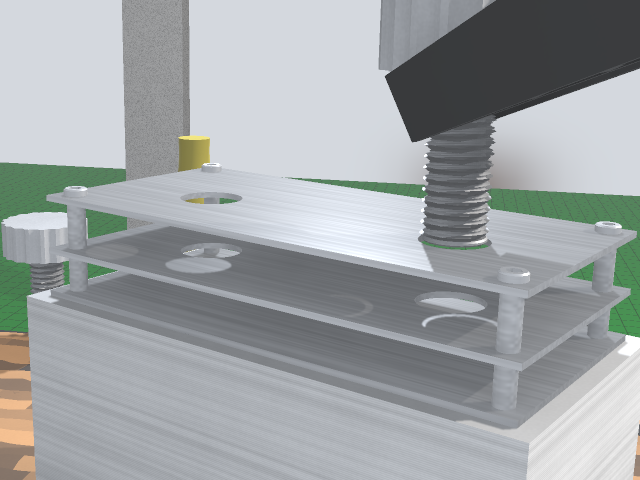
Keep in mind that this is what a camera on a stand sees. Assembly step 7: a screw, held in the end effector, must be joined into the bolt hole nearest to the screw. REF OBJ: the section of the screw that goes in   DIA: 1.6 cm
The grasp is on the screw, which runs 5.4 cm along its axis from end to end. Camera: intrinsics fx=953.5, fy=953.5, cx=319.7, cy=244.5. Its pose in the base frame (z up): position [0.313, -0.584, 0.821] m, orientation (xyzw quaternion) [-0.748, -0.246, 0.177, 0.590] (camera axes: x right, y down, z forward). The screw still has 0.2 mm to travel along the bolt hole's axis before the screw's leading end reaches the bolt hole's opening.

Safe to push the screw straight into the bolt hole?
Yes. It's lined up and straight, so push it straight in.

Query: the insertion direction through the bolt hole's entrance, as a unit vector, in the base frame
[0.00, 0.00, -1.00]

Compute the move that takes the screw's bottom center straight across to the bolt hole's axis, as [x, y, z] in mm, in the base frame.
[0.2, 0.0, 0.0]

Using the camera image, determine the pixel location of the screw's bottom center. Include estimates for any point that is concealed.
(453, 239)

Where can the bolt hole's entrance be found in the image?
(454, 240)

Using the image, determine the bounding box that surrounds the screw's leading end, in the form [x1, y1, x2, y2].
[422, 232, 485, 247]

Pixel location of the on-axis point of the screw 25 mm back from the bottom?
(460, 132)

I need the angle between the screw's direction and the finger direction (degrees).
62.5

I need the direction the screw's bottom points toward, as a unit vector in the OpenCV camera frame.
[-0.03, 0.97, 0.24]

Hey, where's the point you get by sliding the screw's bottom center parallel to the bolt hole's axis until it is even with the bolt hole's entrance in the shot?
(453, 240)

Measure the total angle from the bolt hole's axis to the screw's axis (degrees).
0.1
